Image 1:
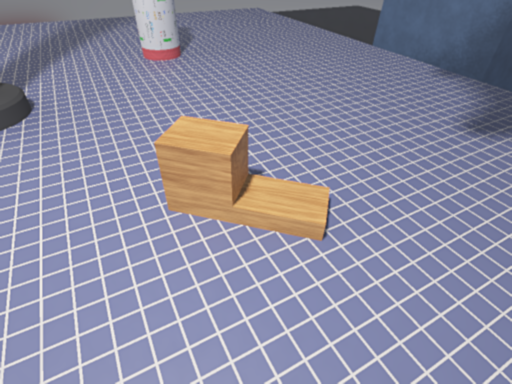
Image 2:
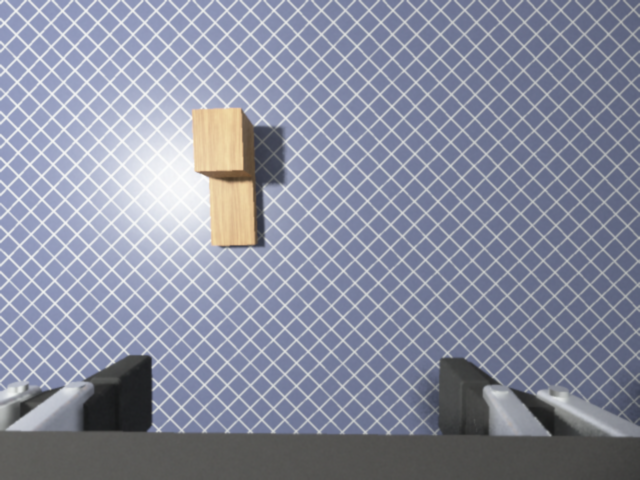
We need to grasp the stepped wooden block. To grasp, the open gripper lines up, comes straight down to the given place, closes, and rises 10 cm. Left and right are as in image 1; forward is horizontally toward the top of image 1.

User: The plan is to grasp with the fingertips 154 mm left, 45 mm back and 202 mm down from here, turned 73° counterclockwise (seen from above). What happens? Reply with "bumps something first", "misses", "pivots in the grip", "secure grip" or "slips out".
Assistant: slips out
